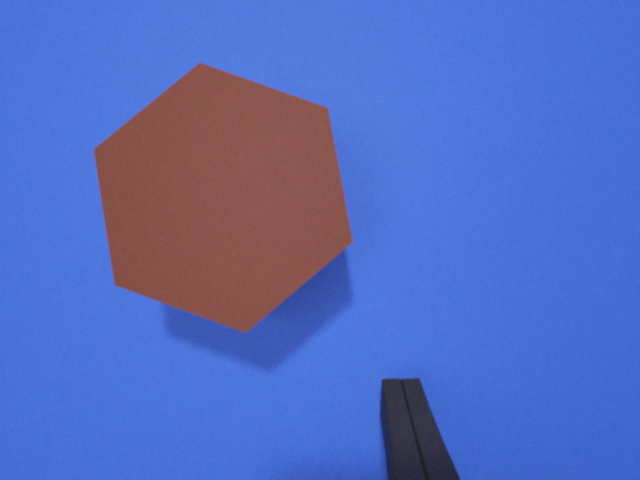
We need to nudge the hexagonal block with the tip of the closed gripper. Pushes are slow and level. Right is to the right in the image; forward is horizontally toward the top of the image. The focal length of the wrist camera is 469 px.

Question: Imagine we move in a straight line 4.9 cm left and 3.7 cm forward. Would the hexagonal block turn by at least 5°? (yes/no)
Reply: yes
